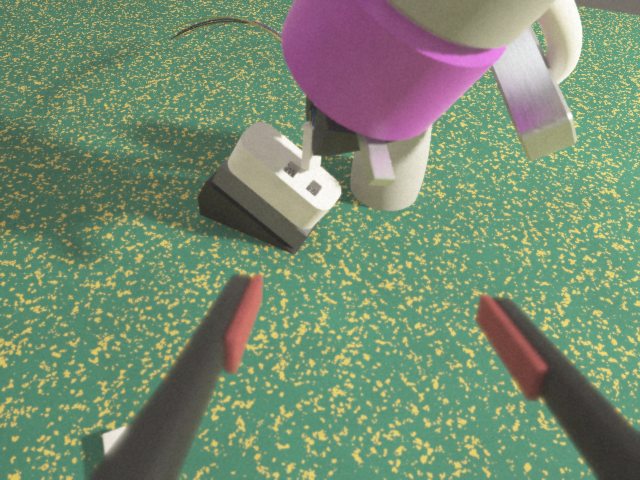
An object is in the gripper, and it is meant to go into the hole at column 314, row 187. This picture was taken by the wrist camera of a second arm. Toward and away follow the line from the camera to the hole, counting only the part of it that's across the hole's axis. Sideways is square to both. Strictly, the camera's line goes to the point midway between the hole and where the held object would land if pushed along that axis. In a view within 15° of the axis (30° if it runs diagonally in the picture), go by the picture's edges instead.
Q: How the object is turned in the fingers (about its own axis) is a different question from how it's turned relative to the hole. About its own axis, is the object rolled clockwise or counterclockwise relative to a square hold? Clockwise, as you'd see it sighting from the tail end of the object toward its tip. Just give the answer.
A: Counterclockwise

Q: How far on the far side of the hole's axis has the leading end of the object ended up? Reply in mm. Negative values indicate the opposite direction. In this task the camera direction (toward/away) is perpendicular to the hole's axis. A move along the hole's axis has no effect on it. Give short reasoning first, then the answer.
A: Tip at (310, 167), hole at (314, 187)
Gap along the axis ≈ 3.2 mm
Pushed straight in, it lands at (307, 170)
Its miss has a component of 9.1 px away from the camera
Scale that way ≈ 1.33 px/mm
Offset = 9.1 / 1.33 = 6.8 mm
Answer: 6.8

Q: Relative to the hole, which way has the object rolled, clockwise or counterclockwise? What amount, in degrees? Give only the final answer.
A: 20° clockwise

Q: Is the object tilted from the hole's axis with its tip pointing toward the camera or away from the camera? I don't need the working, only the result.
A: Toward

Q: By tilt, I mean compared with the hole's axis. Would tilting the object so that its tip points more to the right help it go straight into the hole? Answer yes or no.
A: no

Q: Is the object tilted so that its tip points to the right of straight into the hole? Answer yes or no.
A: yes
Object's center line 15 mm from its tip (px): (312, 142)
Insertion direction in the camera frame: [-0.45, 0.46, 0.76]
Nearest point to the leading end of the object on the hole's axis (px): (317, 184)
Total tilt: 31°
